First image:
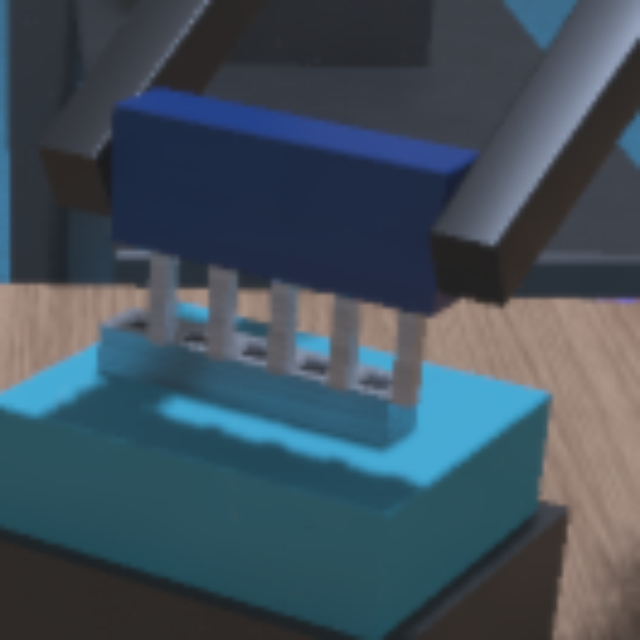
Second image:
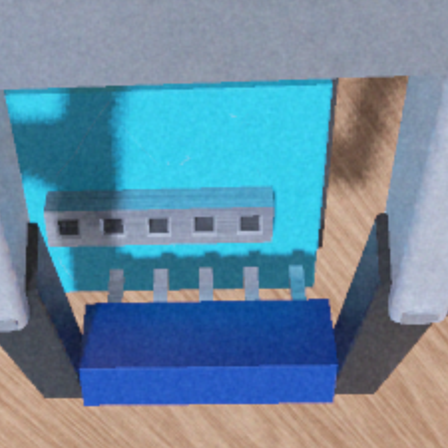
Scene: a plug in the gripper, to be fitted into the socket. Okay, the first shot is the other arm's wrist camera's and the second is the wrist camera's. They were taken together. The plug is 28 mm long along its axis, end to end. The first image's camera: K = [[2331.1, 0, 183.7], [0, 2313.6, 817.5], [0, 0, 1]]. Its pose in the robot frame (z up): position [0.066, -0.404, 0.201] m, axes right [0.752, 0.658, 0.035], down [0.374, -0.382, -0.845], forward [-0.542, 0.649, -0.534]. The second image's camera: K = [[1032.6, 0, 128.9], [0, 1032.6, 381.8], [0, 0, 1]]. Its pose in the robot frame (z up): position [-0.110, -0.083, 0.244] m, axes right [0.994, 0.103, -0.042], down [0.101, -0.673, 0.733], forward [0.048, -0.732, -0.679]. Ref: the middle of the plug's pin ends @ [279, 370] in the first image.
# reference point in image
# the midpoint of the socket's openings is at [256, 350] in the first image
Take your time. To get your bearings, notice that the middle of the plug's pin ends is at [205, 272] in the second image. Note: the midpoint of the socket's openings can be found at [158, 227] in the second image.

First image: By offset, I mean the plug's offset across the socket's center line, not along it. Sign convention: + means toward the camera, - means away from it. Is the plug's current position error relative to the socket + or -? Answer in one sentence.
The error is +.
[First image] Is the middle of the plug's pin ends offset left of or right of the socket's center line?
Right
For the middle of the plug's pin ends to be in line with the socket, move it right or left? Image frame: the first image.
Left
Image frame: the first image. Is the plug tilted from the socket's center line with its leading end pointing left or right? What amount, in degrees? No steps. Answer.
0°
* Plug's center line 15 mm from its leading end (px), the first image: [287, 243]
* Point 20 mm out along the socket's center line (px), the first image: [265, 185]
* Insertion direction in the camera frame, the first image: [-0.04, 0.84, 0.53]
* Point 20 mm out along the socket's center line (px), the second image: [155, 304]
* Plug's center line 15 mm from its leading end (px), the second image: [206, 331]
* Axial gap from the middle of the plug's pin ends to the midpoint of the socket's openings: 2.2 mm
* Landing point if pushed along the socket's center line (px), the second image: [205, 264]
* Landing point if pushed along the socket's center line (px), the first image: [278, 388]
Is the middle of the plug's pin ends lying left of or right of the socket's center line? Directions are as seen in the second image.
Right
